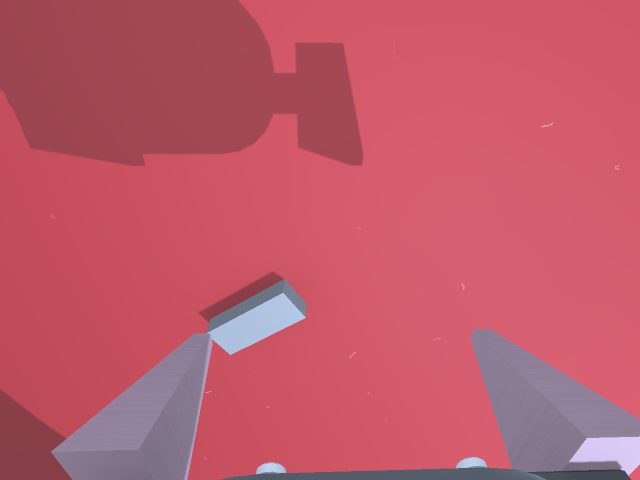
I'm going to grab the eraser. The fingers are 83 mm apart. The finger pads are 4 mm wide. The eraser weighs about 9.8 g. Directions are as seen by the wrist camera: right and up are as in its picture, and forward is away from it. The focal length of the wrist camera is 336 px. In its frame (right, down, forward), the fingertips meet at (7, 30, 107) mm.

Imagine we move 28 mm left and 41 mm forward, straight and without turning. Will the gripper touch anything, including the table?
No.

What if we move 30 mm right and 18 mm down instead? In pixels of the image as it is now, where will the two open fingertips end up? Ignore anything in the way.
(307, 395) and (566, 389)

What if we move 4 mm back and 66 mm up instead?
(207, 123) and (478, 123)

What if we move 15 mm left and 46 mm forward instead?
(211, 308) and (394, 305)

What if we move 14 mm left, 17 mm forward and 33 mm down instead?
(188, 415) and (413, 410)

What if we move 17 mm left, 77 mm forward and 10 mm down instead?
(226, 315) and (378, 313)

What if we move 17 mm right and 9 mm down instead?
(266, 366) and (526, 361)

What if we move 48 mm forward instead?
(245, 307) and (425, 304)

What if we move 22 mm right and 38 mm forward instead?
(291, 312) and (483, 309)
